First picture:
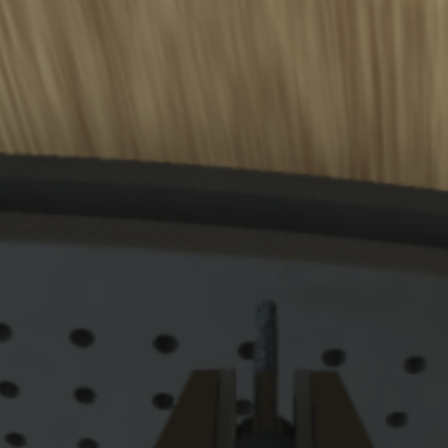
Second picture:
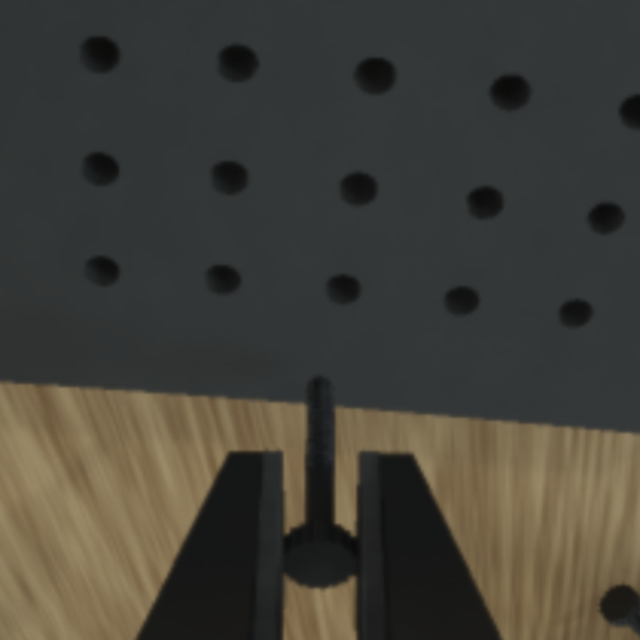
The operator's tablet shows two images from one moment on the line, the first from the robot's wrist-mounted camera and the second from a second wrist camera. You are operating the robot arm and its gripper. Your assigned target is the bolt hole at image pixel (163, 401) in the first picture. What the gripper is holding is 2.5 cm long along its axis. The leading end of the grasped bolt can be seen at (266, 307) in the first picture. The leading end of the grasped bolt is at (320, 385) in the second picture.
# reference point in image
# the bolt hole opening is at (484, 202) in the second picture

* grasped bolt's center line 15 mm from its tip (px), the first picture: (265, 388)
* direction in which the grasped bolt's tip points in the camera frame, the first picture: [0.01, -0.74, 0.67]
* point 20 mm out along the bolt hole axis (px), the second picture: (510, 335)
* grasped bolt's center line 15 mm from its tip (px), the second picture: (319, 488)
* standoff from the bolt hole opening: 2.8 mm
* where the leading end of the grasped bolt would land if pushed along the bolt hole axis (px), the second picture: (320, 367)
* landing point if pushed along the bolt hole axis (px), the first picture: (266, 294)

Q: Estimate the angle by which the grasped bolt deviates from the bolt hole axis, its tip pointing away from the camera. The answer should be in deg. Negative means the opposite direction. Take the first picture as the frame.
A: 0

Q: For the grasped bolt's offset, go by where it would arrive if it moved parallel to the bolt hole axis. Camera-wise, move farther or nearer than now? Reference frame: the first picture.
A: Farther

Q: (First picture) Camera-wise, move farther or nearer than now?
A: Farther
